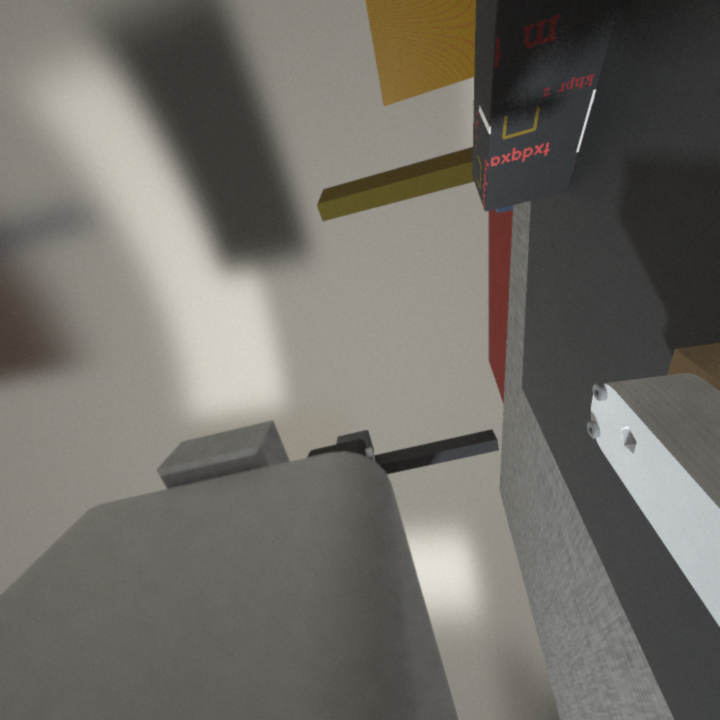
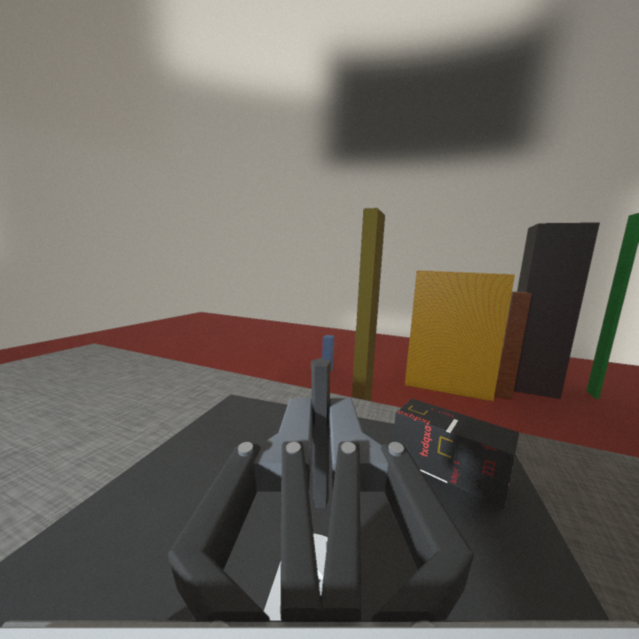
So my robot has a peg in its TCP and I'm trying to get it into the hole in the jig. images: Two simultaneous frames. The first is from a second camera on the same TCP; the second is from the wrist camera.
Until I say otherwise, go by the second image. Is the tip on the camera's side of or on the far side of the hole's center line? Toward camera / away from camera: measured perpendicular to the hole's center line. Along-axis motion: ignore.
Far side
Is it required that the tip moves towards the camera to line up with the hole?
Yes
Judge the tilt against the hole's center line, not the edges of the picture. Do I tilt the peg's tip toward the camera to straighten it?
Yes.
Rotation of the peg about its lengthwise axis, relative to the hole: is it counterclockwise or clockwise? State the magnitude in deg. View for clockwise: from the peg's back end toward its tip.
12 degrees counterclockwise
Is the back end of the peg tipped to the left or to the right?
left
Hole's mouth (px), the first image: [628, 439]
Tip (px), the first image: [494, 439]
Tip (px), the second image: [320, 501]
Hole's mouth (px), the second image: [314, 577]
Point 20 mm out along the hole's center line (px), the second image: [315, 543]
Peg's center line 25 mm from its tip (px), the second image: [320, 460]
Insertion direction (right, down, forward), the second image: [-0.03, 0.98, 0.21]
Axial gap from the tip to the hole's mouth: 39.4 mm
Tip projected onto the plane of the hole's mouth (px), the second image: [318, 568]
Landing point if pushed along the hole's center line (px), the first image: [620, 426]
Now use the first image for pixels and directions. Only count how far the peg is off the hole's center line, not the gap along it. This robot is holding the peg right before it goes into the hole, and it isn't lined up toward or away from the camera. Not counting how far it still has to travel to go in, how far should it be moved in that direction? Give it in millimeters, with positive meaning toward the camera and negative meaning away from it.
+2.2 mm
